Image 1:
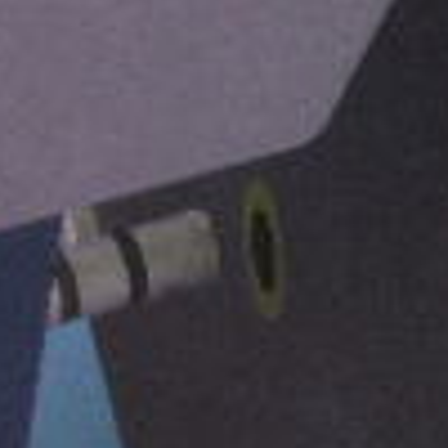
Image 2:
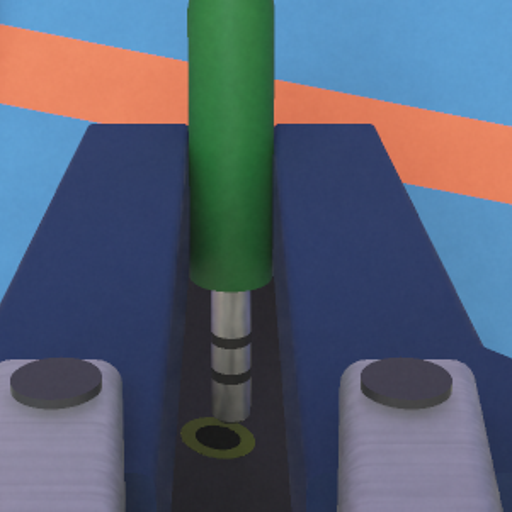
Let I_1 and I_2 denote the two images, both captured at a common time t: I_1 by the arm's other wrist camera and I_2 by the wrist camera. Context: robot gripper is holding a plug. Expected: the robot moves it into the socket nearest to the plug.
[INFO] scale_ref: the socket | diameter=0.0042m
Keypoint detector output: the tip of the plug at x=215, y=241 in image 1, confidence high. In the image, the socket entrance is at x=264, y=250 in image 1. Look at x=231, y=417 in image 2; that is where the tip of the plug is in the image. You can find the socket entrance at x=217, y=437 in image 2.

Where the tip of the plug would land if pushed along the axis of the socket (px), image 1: x=259, y=235
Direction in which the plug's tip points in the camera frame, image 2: [0.00, 0.96, 0.28]
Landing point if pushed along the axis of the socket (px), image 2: x=227, y=438
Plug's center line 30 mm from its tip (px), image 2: x=231, y=101

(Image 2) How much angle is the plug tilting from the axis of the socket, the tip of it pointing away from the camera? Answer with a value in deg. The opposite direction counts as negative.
-1
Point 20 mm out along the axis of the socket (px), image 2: x=250, y=238
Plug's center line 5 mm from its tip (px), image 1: x=119, y=269

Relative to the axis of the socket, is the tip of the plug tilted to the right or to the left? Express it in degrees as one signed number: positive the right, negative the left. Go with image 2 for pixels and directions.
8

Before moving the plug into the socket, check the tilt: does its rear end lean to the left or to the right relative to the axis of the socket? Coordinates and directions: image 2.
Left

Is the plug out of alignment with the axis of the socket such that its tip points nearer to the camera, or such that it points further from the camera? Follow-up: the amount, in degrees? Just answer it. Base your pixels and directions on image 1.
Further, 3°

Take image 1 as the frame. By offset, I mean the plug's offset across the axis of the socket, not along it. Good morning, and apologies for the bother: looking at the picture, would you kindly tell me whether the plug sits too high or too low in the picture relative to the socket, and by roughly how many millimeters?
Too high, by 0.7 mm

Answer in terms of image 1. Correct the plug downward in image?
Yes

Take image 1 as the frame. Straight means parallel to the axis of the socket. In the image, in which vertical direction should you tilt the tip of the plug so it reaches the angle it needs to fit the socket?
Down
